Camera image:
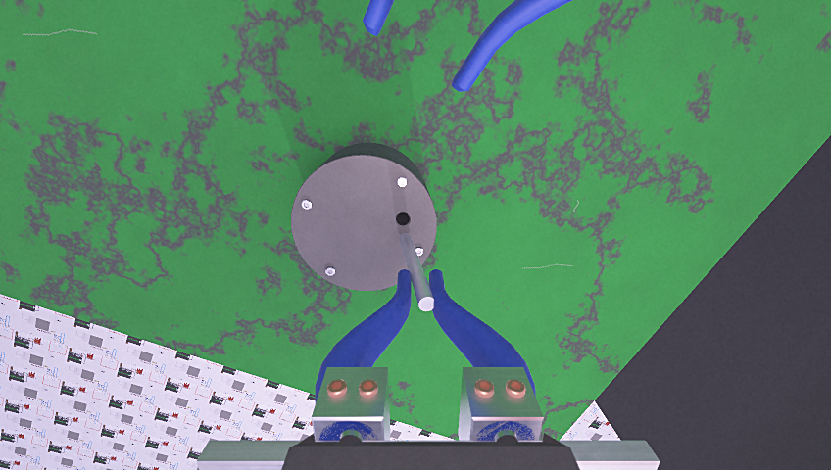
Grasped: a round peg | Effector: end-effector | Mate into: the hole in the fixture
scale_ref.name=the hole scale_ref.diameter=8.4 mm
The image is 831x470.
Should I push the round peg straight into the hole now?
Not yet. Swing the round peg's rear end 5 degrees to the left, pivoting on its tip. Move the round peg 11.6 mm toward the viewer. Then push it straight in.
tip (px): (404, 238)
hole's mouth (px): (402, 219)
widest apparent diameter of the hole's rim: 13 px
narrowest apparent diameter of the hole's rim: 13 px
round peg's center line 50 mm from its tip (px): (417, 276)
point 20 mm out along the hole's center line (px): (403, 231)
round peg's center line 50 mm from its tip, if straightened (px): (408, 277)
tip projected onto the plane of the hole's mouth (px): (404, 236)
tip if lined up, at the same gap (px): (402, 220)
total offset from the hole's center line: 11.6 mm
